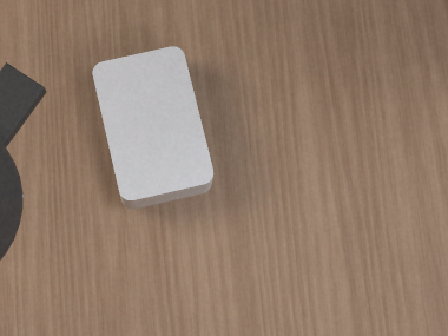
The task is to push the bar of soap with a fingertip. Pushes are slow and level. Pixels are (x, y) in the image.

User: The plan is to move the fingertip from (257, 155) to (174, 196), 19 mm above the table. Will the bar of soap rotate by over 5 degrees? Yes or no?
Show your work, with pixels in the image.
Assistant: In the image, it goes mostly left.
The center of mass is at (152, 128).
The push's line passes below the center of mass.
Pushing left, below the center of mass, turns it clockwise.
Answer: Yes
